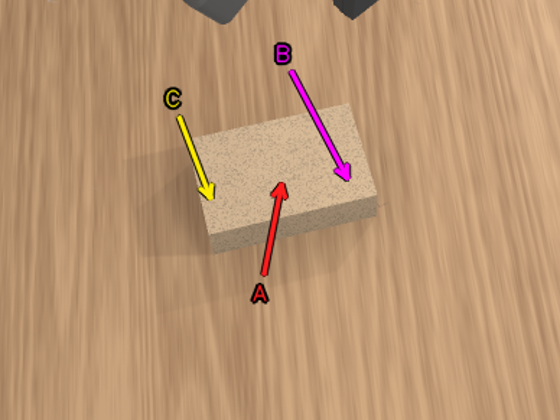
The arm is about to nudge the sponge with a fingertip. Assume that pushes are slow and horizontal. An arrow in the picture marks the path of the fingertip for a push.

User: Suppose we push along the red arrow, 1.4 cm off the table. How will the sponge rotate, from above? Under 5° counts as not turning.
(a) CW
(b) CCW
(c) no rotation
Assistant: c
